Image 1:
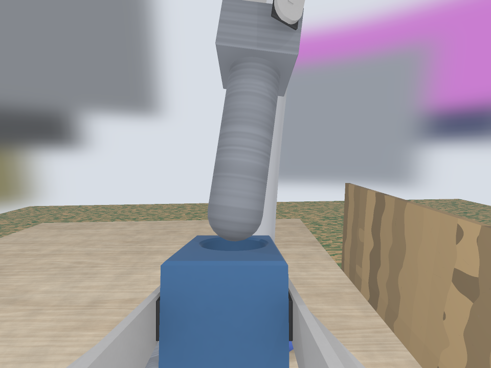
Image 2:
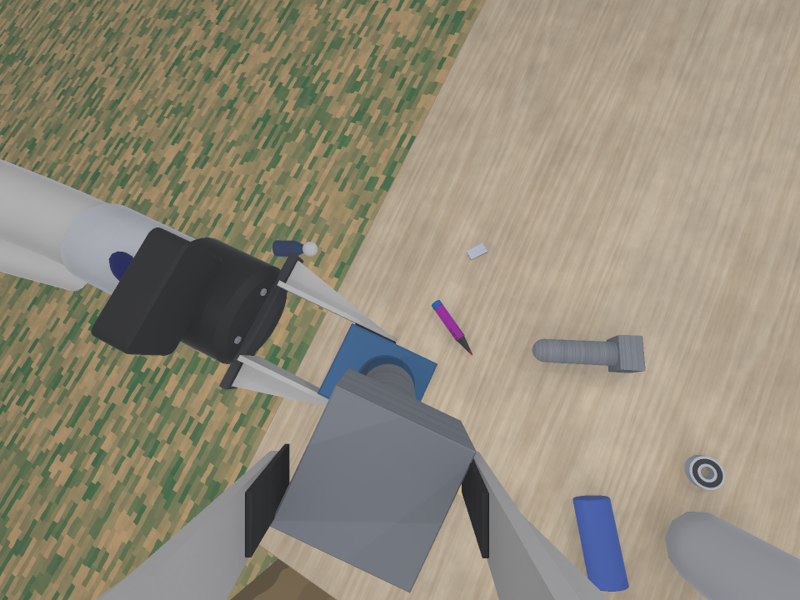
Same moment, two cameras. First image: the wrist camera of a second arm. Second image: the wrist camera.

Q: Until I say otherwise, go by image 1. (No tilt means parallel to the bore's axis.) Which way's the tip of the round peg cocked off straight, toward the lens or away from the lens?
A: Toward
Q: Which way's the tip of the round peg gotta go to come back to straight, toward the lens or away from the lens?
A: Away
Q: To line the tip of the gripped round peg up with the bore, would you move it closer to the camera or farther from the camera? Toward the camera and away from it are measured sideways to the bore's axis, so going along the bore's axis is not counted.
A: Closer
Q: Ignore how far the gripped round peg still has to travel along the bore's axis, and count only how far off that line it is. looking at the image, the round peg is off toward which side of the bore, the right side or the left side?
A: the left side
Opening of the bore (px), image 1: [233, 242]
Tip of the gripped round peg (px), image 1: [231, 240]
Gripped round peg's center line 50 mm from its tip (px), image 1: [244, 148]
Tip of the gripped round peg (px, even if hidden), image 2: [388, 384]
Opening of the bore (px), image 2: [384, 385]
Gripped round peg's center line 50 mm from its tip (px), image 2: [384, 410]
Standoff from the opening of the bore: 0.8 mm
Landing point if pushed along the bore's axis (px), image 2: [388, 384]
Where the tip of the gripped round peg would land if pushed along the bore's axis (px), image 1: [231, 241]
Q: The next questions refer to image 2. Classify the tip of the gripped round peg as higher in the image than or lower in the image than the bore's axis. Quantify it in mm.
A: Higher, 0.4 mm
